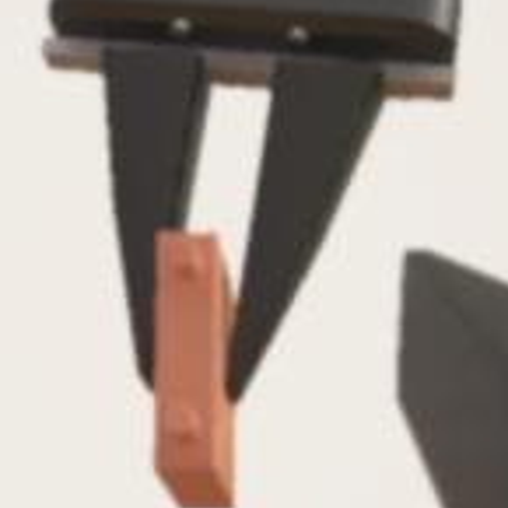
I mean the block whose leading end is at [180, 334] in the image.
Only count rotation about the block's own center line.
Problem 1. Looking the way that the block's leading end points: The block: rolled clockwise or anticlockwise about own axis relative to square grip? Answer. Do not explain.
clockwise
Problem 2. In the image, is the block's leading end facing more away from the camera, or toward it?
toward
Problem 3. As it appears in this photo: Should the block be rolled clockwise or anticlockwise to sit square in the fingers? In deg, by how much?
clockwise, 9 degrees
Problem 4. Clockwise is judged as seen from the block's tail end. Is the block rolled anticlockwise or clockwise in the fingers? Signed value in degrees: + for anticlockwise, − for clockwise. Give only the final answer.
-9
